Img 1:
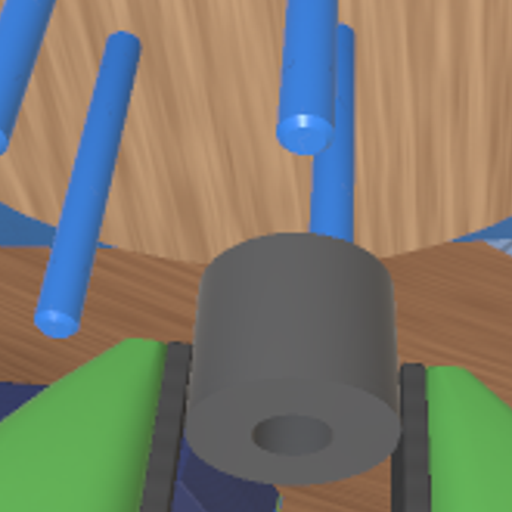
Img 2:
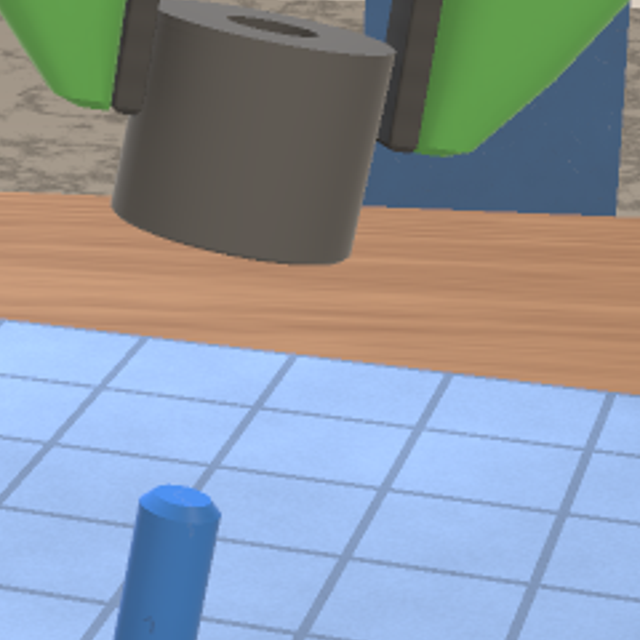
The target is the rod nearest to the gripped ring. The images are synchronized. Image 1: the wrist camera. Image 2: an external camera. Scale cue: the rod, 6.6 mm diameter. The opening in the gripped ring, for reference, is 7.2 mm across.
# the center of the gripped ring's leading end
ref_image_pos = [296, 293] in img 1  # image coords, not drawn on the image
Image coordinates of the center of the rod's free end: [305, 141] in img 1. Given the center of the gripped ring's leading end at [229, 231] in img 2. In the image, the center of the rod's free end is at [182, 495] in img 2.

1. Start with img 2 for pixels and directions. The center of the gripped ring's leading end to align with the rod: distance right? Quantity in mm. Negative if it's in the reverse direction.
0.3
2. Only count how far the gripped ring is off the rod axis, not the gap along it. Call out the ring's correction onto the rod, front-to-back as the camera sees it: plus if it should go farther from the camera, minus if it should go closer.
-1.0 mm
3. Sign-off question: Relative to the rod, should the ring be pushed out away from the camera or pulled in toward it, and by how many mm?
In toward the camera, 1.0 mm
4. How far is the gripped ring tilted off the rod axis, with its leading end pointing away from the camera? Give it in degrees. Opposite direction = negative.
-3
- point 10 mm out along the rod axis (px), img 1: [301, 209]
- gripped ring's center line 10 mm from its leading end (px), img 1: [294, 377]
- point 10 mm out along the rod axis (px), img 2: [205, 377]
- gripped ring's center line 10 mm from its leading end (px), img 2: [255, 107]
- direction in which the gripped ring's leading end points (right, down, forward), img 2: [-0.18, 0.96, 0.20]
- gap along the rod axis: 21.7 mm
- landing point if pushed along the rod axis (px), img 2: [179, 490]
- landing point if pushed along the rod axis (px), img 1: [305, 134]
